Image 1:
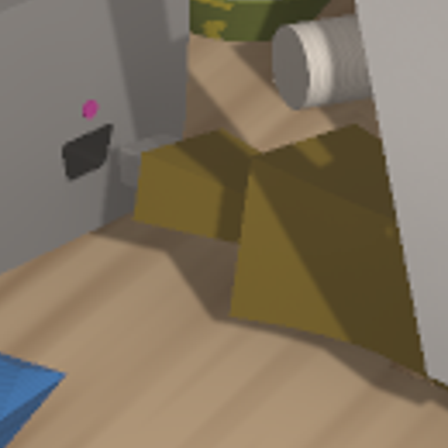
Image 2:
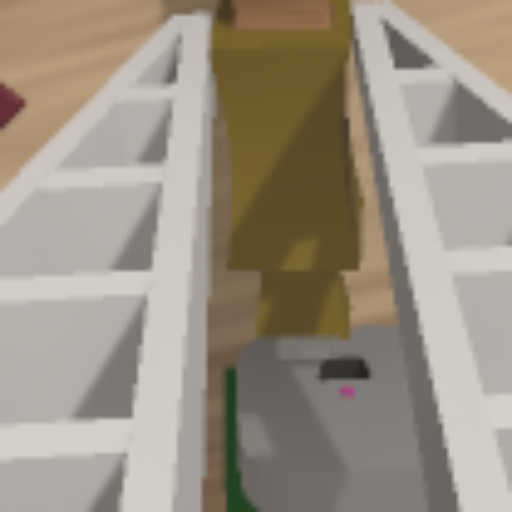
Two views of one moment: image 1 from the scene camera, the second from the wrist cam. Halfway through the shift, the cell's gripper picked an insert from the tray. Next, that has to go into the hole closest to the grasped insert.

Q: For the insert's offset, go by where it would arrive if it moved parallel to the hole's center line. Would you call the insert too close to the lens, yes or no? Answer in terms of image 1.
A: No
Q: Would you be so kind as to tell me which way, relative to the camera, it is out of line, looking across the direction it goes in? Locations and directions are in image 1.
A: Away from the camera
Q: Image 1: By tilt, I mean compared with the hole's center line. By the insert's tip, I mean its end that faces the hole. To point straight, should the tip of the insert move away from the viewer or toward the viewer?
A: away
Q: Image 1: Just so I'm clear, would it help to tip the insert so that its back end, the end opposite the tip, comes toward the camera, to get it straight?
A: Yes
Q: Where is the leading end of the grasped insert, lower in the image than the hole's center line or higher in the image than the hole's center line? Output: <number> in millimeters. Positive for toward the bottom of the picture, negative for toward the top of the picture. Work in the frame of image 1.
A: -1.6
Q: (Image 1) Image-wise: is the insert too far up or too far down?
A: Too far up
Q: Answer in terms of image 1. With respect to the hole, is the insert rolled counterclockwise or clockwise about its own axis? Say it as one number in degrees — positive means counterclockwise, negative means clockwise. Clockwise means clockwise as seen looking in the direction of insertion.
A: -8
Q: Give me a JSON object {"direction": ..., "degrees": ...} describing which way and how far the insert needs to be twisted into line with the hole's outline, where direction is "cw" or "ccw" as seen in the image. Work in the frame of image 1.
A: {"direction": "ccw", "degrees": 8}
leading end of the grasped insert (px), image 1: (139, 158)
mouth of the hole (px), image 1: (87, 153)
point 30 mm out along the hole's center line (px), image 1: (311, 247)
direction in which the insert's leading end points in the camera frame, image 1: [-0.83, -0.32, 0.45]
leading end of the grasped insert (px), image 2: (305, 349)
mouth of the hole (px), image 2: (343, 368)
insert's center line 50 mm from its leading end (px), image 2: (284, 40)
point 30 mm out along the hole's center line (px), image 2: (342, 192)
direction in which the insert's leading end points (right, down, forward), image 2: [0.07, 0.90, 0.42]
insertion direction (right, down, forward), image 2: [0.04, 0.91, 0.42]
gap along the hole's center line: 2.5 mm
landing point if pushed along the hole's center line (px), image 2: (305, 363)
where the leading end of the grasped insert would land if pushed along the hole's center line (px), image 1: (121, 151)
